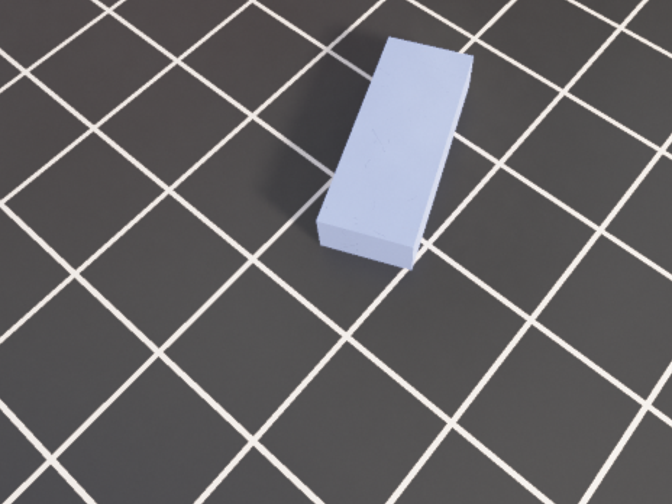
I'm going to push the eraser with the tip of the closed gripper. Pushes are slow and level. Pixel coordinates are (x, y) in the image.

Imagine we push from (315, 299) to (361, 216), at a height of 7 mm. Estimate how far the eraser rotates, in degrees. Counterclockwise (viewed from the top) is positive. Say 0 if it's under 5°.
0
